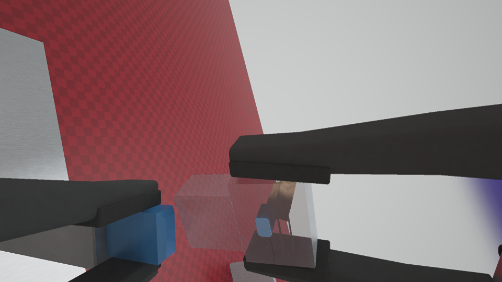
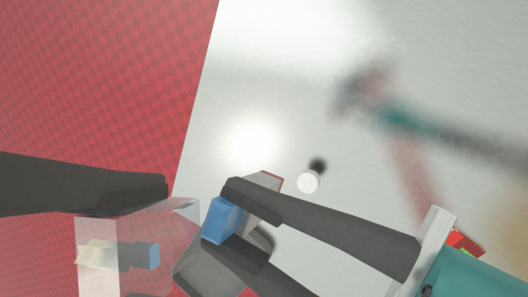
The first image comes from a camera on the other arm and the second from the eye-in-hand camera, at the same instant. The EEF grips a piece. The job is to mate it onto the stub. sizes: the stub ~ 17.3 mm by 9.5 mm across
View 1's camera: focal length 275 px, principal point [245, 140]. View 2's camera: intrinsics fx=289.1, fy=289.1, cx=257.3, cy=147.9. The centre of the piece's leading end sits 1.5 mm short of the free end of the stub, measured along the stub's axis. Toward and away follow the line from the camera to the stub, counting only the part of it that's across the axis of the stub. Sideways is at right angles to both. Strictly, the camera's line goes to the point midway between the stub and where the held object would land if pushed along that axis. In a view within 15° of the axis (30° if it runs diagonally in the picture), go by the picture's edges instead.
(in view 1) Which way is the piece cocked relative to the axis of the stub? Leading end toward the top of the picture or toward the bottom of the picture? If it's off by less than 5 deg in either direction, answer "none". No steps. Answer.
none
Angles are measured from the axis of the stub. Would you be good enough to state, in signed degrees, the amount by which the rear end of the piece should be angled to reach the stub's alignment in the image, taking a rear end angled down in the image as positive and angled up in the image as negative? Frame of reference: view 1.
+3°
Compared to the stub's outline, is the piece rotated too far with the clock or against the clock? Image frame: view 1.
against
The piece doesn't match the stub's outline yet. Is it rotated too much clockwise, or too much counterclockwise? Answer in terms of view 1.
It's rotated too much counterclockwise.
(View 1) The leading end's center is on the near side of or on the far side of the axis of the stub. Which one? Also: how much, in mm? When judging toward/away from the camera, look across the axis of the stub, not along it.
8.5 mm to the far side
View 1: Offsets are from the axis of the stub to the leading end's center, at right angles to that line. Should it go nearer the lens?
Yes
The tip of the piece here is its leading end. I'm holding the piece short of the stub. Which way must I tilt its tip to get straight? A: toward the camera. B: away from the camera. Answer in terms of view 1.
A
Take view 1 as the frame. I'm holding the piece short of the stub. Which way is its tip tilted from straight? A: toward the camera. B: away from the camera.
B
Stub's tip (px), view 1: [170, 234]
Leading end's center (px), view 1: [191, 210]
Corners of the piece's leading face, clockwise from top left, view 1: [192, 173], [206, 221], [190, 248], [172, 196]
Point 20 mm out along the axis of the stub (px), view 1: [224, 242]
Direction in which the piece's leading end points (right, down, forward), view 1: [-0.94, 0.06, 0.33]
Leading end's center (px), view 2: [184, 224]
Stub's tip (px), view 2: [213, 223]
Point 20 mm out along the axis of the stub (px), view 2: [189, 237]
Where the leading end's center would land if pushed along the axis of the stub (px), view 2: [186, 223]
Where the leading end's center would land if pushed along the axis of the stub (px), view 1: [187, 209]
